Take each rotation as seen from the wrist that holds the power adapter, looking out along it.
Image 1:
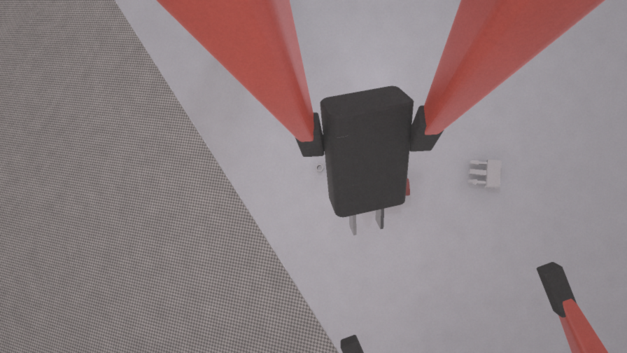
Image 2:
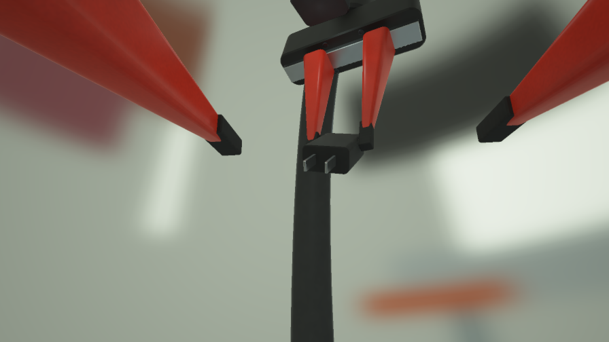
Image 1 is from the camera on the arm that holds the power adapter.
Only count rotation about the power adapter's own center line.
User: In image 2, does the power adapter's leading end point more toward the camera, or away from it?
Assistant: toward
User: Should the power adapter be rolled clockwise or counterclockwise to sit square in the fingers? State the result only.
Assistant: clockwise
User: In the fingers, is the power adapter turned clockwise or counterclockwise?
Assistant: counterclockwise
